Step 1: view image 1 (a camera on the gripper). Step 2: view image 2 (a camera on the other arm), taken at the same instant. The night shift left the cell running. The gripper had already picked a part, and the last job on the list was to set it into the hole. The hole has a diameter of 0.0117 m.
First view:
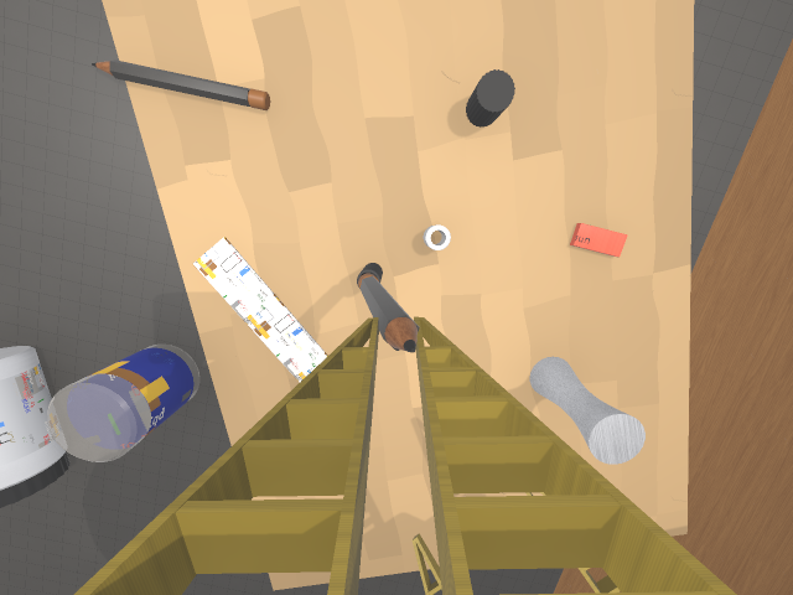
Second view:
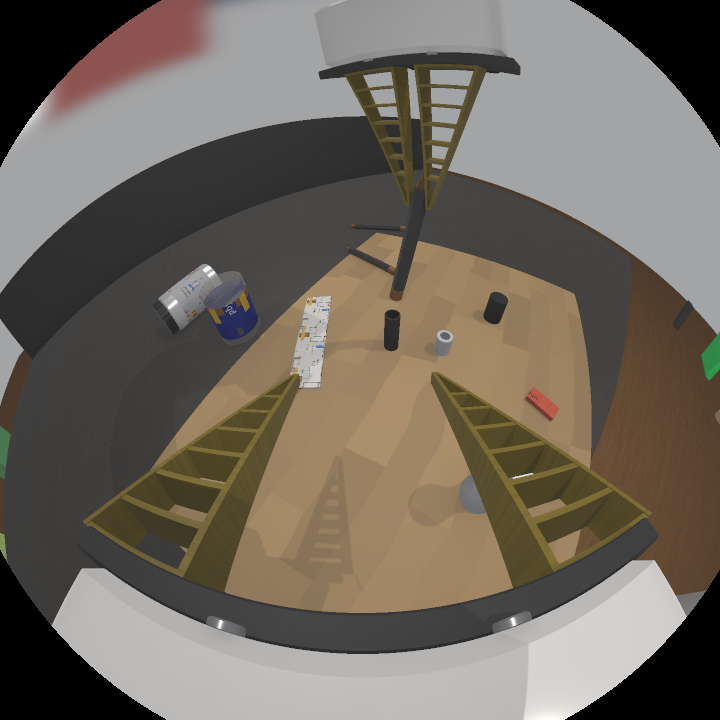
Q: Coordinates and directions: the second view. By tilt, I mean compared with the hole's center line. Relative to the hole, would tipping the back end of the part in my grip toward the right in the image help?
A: No
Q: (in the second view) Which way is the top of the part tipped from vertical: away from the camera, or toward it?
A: toward
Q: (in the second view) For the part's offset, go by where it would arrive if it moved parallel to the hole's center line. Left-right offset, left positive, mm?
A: -1.9 mm
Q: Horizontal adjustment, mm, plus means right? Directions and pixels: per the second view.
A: -1.9 mm
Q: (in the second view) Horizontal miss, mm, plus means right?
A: 1.9 mm
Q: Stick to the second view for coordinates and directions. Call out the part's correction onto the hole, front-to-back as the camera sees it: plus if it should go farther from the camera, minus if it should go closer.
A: -1.1 mm
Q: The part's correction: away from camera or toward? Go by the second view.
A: Toward the camera.
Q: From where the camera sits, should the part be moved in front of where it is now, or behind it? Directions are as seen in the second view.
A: in front
